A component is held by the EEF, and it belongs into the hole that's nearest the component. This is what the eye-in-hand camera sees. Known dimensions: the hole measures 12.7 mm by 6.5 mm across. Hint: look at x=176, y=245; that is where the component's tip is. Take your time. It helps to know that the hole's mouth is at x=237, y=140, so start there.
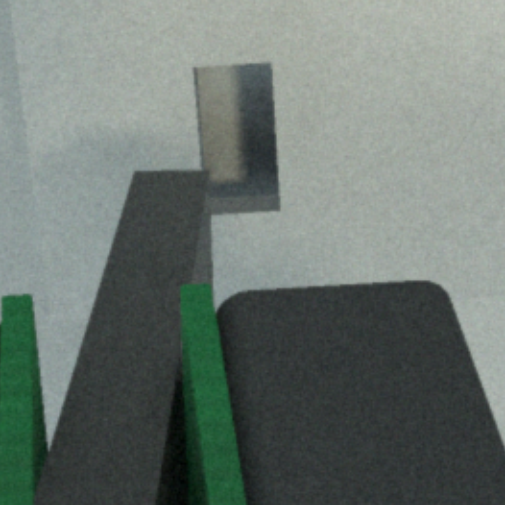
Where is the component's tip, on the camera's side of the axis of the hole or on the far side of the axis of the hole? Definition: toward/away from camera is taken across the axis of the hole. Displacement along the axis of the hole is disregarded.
Far side
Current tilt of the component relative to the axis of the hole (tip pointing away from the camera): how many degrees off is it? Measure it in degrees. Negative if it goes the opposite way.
0
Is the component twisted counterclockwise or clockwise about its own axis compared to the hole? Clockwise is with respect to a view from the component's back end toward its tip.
Clockwise
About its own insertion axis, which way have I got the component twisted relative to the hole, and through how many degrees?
Clockwise, through 3 degrees.
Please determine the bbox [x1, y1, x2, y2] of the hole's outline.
[192, 62, 280, 215]
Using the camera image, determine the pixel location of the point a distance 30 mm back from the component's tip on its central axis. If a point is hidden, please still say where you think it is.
x=141, y=421
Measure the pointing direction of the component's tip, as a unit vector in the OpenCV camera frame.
[0.03, -0.46, 0.89]
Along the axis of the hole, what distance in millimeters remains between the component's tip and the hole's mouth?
23.8 mm
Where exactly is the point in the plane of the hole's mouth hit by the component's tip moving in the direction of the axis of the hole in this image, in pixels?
x=193, y=152
